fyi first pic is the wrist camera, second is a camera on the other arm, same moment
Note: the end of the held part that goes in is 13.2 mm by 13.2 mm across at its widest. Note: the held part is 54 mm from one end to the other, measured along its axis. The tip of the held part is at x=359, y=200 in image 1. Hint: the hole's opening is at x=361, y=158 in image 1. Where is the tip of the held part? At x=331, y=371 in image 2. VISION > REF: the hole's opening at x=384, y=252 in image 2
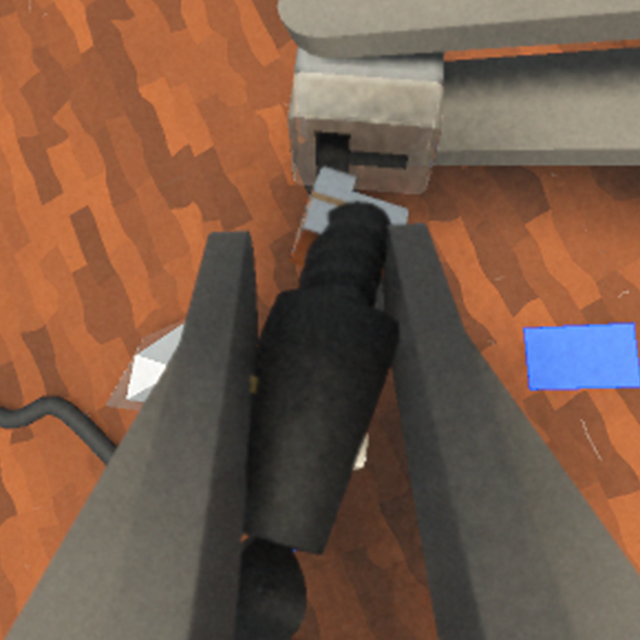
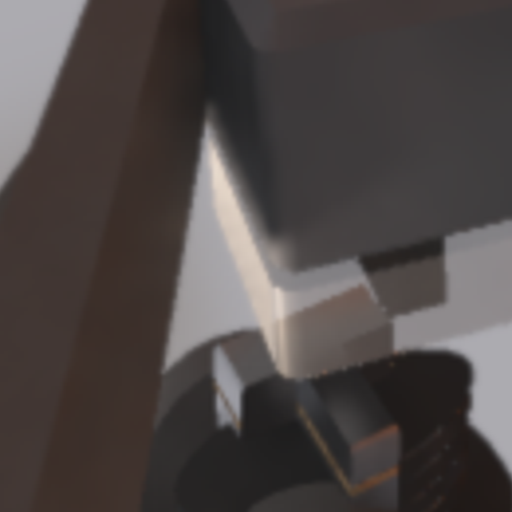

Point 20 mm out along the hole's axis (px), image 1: x=350, y=287
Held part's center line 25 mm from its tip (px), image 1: x=312, y=377
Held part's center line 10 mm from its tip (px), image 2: x=331, y=460
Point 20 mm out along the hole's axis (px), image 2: x=393, y=466
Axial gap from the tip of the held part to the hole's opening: 0.9 cm
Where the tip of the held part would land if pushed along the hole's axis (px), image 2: x=325, y=270
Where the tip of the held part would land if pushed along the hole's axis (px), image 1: x=364, y=143

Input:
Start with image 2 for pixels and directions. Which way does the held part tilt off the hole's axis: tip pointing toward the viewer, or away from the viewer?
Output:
Toward

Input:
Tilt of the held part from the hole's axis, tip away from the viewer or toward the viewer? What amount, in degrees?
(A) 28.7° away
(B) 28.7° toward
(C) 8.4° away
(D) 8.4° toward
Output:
D

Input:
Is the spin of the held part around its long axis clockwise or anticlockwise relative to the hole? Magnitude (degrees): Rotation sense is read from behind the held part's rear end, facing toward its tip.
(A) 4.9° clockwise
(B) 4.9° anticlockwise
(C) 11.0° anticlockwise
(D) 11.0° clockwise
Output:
D

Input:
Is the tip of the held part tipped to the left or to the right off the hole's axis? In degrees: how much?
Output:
2.8° right

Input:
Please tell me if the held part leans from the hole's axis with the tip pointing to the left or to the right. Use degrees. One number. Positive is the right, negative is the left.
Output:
+2.8

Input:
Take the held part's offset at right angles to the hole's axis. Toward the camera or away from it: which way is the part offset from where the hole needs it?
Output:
Toward

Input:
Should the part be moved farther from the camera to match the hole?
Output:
Yes
